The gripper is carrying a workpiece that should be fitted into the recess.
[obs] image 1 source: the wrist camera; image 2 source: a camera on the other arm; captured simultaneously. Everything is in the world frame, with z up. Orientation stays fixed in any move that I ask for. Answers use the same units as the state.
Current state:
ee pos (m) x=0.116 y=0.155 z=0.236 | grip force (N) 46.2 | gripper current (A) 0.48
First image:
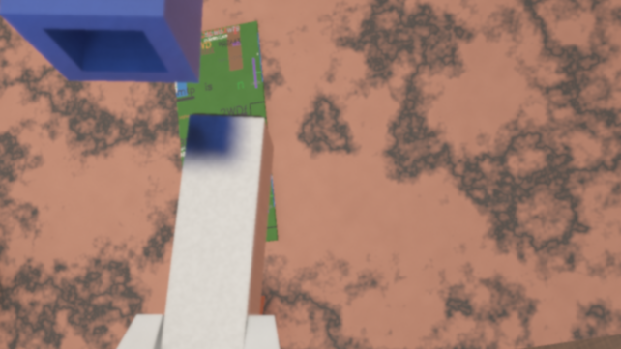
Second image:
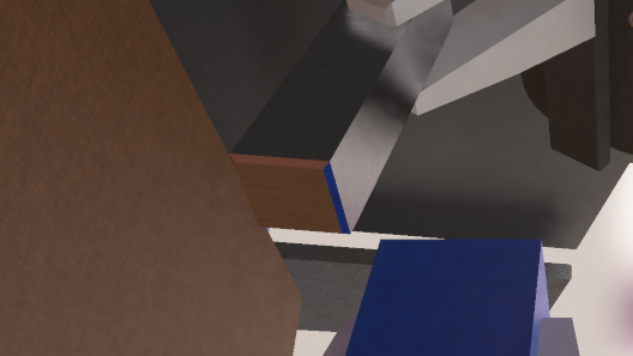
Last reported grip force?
46.2 N
